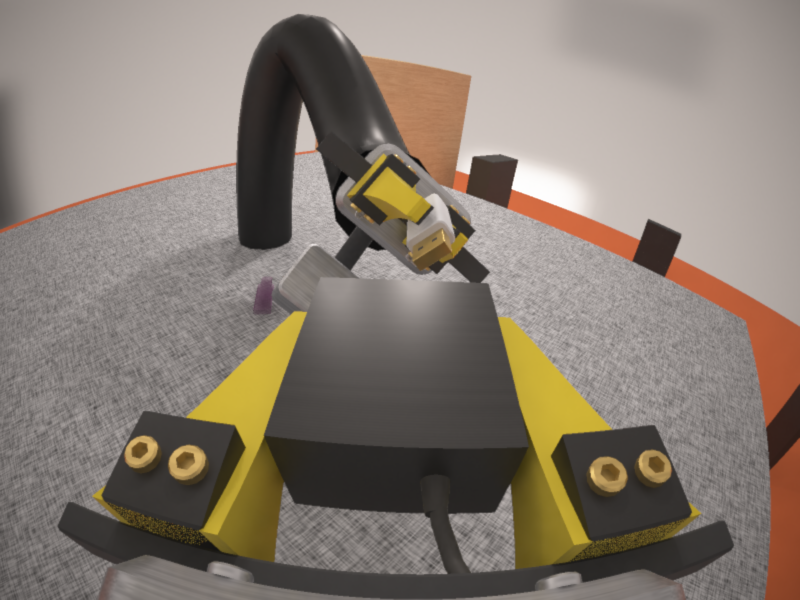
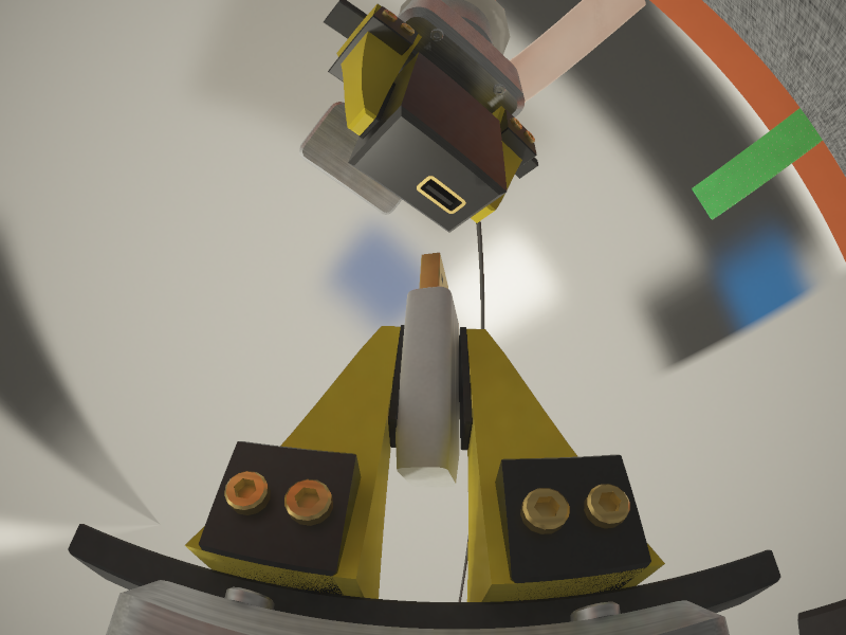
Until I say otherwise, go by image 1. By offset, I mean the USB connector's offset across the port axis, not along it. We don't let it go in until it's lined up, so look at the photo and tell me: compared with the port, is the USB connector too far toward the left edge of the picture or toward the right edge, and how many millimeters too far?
Toward the right edge, 1.4 mm
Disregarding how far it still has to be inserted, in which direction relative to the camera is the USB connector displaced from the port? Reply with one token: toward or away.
toward
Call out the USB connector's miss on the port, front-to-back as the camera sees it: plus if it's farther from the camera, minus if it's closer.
-1.0 mm
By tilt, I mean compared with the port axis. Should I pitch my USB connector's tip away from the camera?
Yes.
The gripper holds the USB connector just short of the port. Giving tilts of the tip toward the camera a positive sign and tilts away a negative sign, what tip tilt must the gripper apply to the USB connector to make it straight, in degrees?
-4.4°
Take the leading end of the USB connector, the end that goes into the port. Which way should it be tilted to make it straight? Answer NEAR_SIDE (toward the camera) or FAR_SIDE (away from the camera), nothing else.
FAR_SIDE
